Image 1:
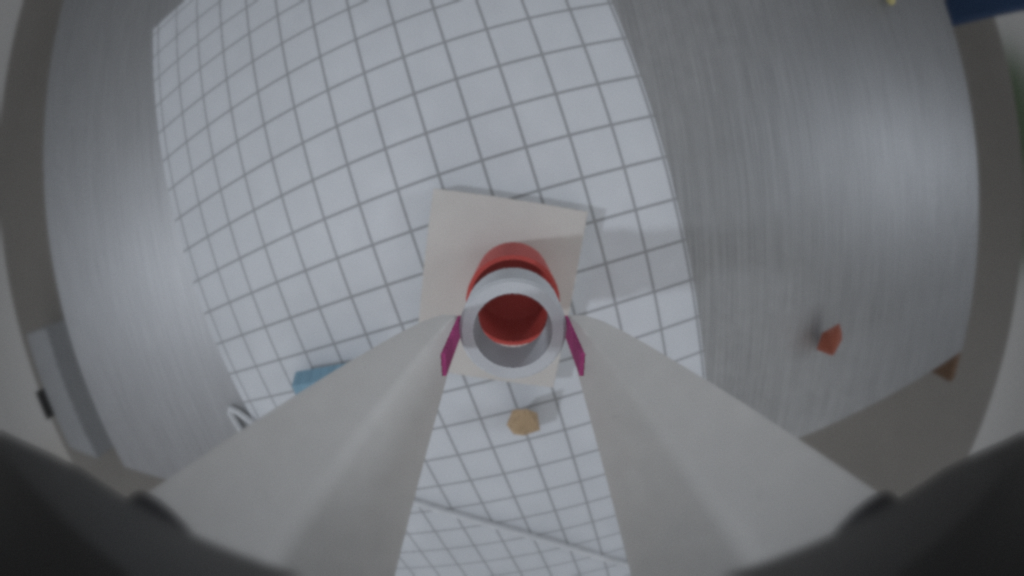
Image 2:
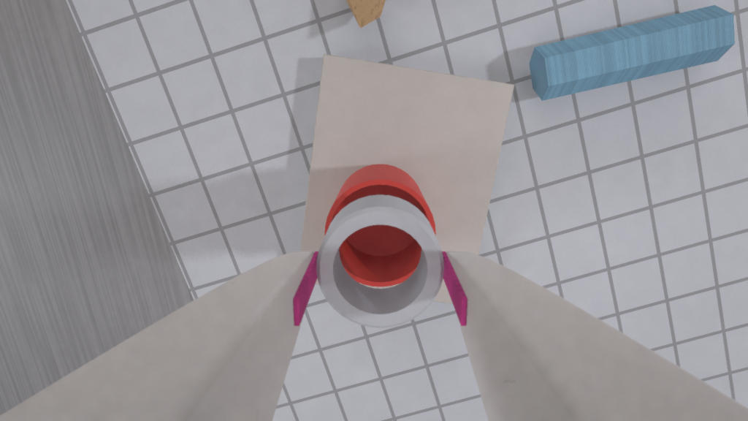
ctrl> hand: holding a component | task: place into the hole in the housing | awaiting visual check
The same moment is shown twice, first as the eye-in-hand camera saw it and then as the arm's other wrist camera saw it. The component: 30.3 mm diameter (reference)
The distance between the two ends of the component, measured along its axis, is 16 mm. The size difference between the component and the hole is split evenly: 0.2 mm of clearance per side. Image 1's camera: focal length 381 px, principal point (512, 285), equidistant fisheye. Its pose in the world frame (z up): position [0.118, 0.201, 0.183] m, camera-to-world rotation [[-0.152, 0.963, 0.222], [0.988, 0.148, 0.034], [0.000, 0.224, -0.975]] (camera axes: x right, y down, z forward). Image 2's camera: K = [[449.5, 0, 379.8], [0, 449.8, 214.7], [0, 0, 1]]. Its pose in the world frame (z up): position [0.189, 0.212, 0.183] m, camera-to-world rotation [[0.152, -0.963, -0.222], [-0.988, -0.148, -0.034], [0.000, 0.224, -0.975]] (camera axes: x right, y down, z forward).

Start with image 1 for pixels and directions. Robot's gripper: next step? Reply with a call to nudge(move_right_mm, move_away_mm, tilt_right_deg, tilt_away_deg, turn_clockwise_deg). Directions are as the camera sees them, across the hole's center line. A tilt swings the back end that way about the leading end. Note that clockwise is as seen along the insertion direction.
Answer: nudge(0.0, 0.0, 0, 0, 0)
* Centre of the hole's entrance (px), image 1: (512, 301)
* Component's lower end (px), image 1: (512, 314)
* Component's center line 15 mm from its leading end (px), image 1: (512, 330)
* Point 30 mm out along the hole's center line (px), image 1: (512, 330)
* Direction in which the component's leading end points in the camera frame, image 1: [0.00, -0.22, 0.97]
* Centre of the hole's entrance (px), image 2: (380, 234)
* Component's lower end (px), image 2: (380, 249)
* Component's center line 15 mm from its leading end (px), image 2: (380, 268)
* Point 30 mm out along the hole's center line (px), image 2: (380, 268)
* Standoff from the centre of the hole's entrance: 15.3 mm
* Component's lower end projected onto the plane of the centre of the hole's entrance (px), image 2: (380, 234)
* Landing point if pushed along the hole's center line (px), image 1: (512, 301)
